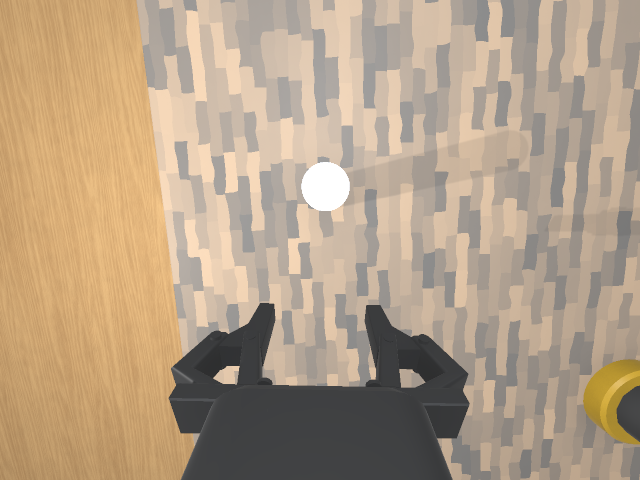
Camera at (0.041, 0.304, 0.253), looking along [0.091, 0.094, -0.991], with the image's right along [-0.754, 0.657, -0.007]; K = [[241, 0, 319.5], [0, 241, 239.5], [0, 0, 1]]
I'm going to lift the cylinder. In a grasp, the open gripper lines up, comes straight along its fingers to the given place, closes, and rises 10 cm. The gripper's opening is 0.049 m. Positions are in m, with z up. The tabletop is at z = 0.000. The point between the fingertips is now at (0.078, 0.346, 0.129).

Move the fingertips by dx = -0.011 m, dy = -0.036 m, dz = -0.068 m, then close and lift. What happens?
The fingers miss it, and close on air.

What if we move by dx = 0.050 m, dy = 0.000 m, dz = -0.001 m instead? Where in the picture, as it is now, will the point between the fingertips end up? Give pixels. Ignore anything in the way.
(254, 366)

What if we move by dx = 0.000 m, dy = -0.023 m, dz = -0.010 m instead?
(293, 275)
